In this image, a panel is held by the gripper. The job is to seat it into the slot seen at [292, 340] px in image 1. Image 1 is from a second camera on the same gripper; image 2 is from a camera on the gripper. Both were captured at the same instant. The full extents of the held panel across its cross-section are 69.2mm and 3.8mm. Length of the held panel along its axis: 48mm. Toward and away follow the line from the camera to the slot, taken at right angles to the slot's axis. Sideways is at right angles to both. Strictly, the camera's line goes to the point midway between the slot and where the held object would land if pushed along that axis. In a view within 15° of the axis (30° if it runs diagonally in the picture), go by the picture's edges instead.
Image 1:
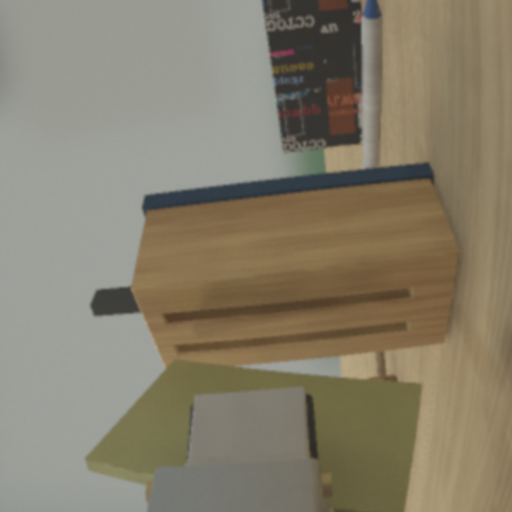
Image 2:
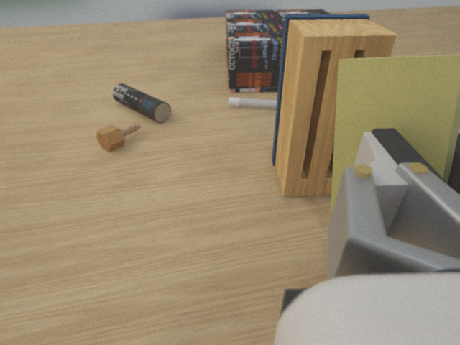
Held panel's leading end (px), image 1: [291, 378]
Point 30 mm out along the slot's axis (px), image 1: [297, 428]
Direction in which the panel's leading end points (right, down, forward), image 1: [0.33, -0.31, 0.89]
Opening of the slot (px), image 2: [314, 124]
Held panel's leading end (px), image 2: [337, 141]
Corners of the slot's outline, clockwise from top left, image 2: [322, 51], [332, 51], [308, 179], [301, 179]
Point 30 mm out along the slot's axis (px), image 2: [332, 158]
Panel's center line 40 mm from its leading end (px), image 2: [423, 166]
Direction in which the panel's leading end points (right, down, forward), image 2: [-0.42, -0.30, 0.86]
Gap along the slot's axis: 1.75 cm
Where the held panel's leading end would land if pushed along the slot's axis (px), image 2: [326, 123]
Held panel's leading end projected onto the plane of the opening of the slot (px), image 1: [288, 327]
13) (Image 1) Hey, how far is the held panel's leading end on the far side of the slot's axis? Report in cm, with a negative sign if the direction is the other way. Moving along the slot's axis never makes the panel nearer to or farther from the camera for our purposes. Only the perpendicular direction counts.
-0.58
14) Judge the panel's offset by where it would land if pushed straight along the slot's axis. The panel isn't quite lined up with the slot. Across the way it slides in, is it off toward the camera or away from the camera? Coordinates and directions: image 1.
toward
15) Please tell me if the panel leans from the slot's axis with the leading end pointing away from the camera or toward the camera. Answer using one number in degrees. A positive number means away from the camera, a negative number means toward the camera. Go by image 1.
+24
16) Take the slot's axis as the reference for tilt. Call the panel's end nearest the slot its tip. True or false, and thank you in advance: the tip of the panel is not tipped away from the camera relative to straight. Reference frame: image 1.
False
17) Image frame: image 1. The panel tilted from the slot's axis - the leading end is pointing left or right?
Right
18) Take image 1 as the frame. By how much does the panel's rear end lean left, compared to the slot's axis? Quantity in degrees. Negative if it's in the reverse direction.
+17
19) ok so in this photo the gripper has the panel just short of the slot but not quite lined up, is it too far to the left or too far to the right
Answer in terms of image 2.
too far to the right
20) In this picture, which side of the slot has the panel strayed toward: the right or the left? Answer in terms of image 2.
It has strayed toward the right.
